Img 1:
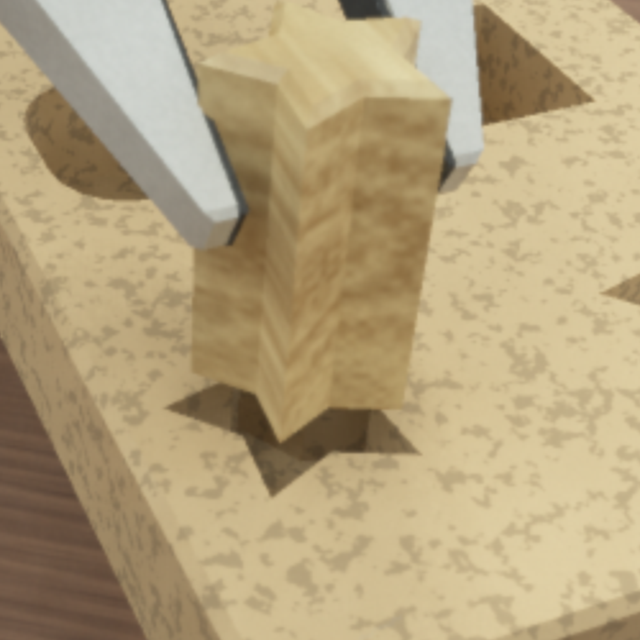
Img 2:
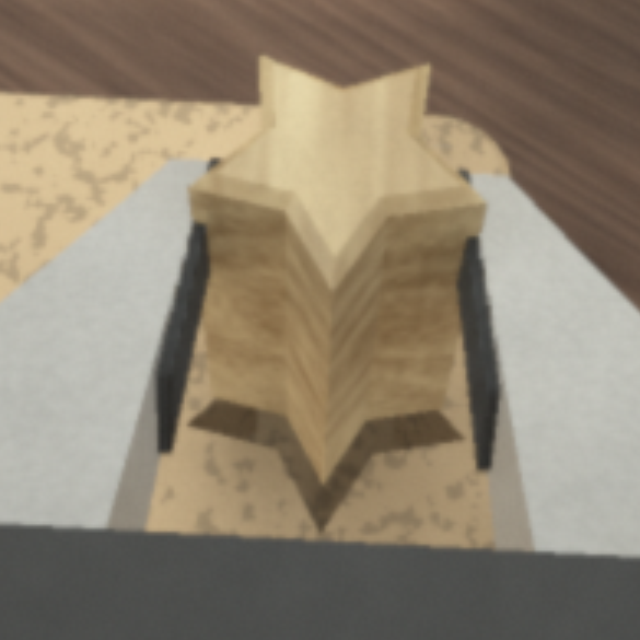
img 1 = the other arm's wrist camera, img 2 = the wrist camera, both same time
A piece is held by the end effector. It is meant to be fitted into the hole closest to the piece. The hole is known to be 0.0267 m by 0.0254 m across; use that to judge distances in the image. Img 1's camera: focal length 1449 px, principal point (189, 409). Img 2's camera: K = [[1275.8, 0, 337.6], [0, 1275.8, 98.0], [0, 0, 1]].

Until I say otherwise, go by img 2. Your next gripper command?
It's lined up and straight, so slide it straight in.
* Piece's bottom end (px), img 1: (300, 375)
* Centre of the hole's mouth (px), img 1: (298, 403)
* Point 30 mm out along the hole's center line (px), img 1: (321, 155)
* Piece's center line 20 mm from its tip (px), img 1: (316, 213)
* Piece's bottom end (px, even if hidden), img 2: (328, 373)
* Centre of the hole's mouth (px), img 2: (327, 390)
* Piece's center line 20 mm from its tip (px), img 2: (334, 265)
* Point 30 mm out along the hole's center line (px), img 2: (336, 224)
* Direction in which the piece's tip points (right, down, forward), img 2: [-0.03, 0.61, 0.79]
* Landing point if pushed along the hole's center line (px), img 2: (327, 390)
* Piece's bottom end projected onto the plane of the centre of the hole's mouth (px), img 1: (298, 403)
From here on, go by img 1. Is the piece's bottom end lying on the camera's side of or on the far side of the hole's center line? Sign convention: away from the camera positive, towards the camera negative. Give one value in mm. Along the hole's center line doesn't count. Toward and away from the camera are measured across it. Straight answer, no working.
0
